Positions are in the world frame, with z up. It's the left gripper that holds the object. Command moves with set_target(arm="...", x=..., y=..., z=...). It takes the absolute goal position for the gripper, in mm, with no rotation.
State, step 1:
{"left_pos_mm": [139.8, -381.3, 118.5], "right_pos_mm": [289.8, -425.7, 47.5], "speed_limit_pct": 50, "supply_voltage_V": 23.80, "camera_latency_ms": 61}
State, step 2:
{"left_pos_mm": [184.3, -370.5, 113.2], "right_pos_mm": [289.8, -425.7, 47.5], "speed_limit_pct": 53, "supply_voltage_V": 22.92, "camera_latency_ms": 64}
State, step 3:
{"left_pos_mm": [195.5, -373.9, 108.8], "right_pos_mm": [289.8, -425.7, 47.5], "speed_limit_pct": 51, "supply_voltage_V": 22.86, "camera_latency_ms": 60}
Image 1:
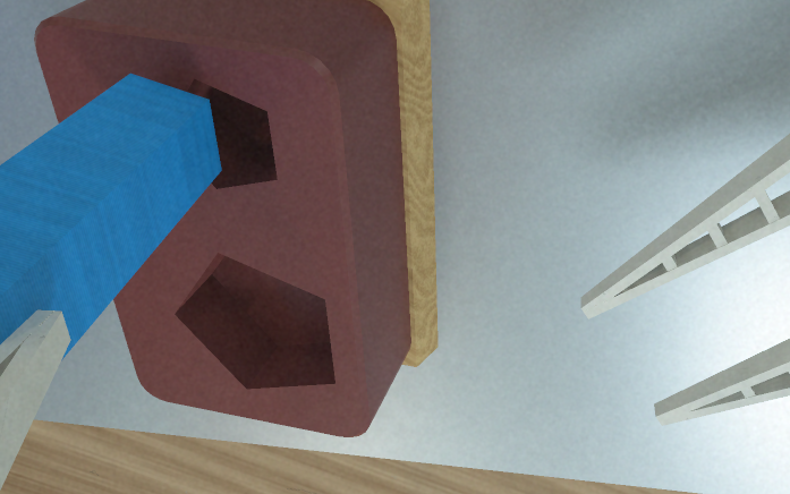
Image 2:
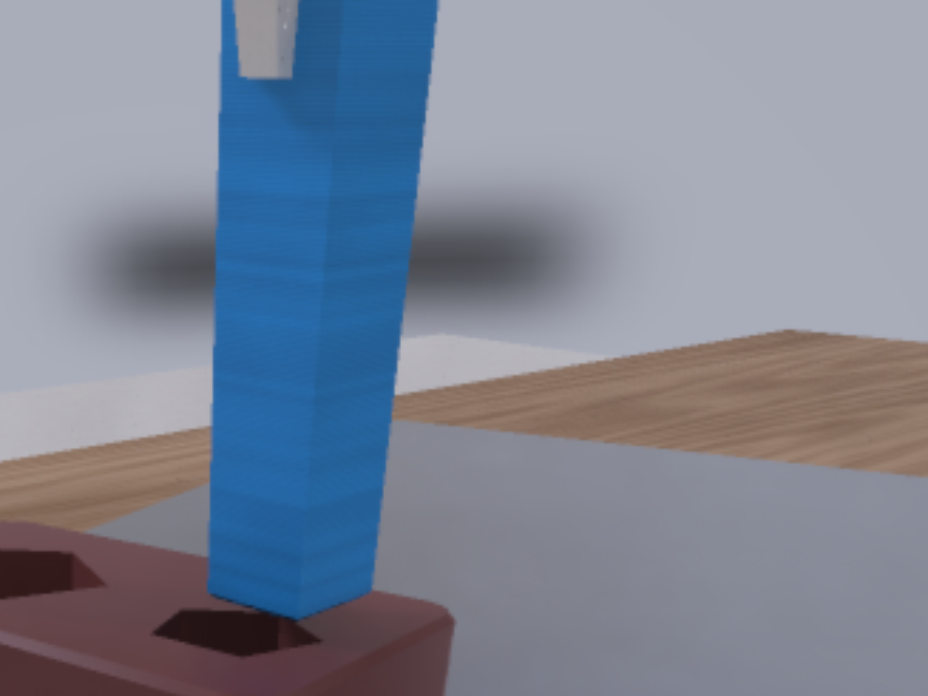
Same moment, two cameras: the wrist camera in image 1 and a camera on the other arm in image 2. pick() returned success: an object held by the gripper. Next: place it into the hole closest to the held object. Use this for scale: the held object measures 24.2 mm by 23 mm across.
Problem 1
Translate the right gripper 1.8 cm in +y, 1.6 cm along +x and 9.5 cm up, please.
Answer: set_target(arm="right", x=305.8, y=-407.7, z=142.5)
